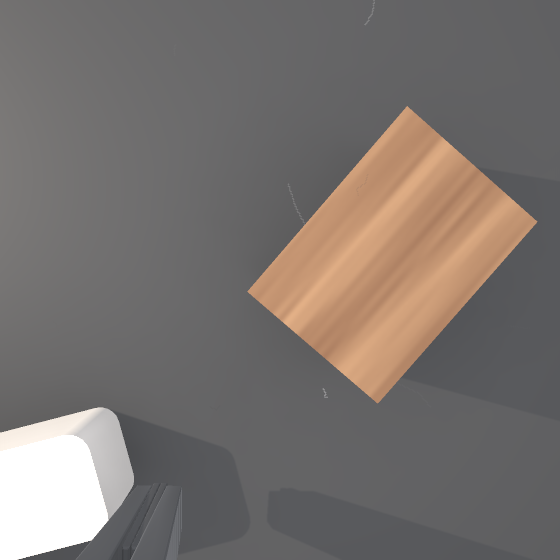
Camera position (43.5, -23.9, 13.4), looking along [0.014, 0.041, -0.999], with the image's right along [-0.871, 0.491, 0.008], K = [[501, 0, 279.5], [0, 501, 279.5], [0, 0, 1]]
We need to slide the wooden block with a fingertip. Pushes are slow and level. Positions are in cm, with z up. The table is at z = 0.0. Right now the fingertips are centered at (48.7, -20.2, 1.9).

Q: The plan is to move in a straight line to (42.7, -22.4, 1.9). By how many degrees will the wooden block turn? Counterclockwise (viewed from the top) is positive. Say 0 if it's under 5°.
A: 0

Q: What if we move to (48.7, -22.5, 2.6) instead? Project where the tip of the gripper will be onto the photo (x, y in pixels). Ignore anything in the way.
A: (100, 427)
